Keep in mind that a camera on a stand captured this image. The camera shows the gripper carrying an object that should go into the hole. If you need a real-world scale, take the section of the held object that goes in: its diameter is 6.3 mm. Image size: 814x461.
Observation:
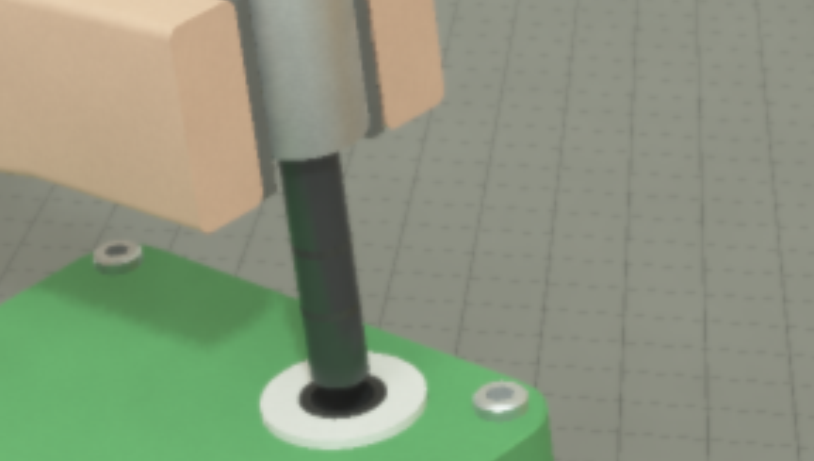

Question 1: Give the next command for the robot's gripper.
It's lined up and straight, so guide it straight in.
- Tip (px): (341, 379)
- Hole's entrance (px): (342, 395)
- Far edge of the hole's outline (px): (340, 378)
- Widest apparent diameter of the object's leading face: 42 px
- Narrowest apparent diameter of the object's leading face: 21 px
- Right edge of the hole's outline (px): (375, 390)
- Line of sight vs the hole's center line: 59 degrees
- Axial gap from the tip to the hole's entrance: 0.002 m
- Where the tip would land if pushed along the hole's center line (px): (343, 395)
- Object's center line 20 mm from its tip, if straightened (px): (317, 215)
